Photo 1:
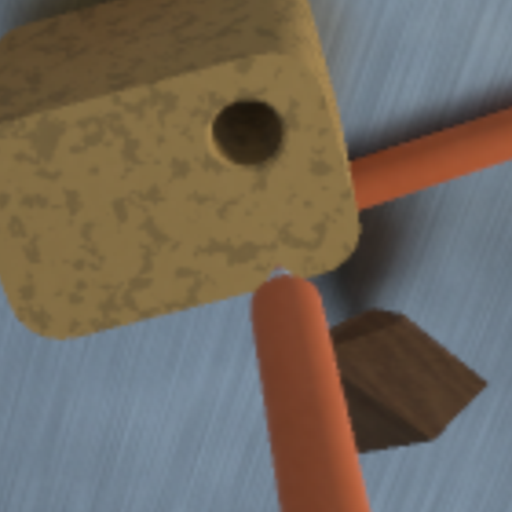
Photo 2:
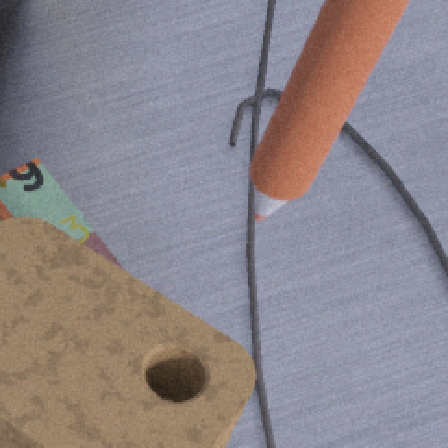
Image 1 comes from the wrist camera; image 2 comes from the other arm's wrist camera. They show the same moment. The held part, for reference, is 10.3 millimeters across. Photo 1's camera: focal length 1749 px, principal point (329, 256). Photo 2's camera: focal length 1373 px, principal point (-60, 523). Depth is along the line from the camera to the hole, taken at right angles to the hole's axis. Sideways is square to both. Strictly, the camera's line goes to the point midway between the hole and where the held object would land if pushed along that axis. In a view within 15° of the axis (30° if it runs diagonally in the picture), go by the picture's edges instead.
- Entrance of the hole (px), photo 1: (247, 135)
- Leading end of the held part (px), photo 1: (278, 268)
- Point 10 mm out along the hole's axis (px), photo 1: (248, 158)
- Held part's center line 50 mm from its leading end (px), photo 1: (312, 447)
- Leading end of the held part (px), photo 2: (258, 219)
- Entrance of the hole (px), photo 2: (176, 372)
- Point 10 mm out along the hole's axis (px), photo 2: (185, 347)
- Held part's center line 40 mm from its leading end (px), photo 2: (338, 56)
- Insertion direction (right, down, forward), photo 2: [-0.03, 0.39, 0.92]
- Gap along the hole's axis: 55.0 mm
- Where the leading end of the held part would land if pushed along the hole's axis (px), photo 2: (194, 377)
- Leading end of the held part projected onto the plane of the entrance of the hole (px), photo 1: (265, 123)
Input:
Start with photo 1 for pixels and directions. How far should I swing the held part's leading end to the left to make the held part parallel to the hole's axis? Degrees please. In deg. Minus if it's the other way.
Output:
-3
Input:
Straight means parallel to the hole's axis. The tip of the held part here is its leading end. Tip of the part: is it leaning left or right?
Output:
Left.
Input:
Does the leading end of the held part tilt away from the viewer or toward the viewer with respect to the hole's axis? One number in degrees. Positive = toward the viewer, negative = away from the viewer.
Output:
-1
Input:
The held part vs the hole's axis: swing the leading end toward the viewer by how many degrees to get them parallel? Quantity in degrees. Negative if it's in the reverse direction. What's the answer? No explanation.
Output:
1
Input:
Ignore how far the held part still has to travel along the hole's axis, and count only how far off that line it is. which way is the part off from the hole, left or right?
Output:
right
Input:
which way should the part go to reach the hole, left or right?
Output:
left
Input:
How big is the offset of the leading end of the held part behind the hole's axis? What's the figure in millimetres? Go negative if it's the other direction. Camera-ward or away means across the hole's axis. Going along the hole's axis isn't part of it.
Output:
-2.0
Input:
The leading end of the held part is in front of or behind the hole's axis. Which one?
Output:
In front
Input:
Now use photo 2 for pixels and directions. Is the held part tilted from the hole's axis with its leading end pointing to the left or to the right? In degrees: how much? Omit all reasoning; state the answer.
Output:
Left, 3°
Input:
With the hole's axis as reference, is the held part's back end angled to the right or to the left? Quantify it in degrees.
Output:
Right, 3°
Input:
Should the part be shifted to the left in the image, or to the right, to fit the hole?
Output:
It should be shifted to the left.
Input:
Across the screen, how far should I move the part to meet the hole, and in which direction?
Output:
3.9 mm to the left
